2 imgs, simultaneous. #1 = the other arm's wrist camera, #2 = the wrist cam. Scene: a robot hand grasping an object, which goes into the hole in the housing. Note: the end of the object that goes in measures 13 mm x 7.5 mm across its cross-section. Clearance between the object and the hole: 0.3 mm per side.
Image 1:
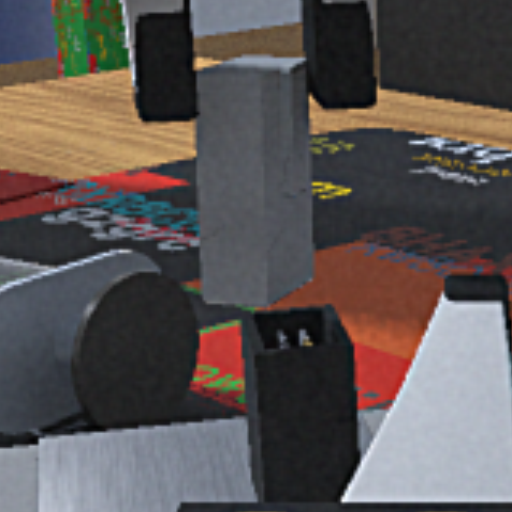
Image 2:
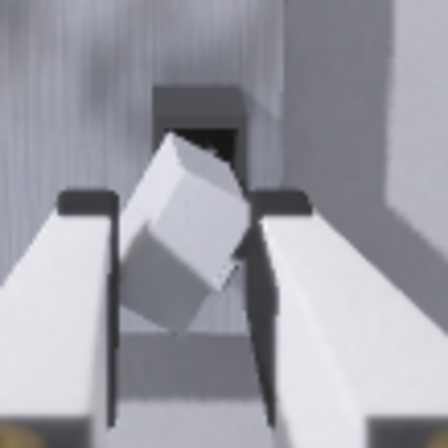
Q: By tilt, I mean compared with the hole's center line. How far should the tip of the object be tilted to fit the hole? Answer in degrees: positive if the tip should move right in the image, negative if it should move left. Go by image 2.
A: +2°
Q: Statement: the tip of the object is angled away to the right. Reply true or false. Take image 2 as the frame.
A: false
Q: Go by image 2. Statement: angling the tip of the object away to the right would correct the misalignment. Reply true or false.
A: true
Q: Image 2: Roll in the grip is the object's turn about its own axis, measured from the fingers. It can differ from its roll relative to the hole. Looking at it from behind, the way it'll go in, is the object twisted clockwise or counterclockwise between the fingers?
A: clockwise
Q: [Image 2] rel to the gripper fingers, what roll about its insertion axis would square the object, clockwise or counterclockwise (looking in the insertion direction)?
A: counterclockwise
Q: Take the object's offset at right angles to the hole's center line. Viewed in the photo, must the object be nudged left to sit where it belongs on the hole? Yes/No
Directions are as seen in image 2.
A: No
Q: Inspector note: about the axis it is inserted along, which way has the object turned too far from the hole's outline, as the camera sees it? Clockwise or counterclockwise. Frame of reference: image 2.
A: clockwise
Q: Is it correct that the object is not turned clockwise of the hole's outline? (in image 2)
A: No
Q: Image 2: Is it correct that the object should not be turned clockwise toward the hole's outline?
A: Yes
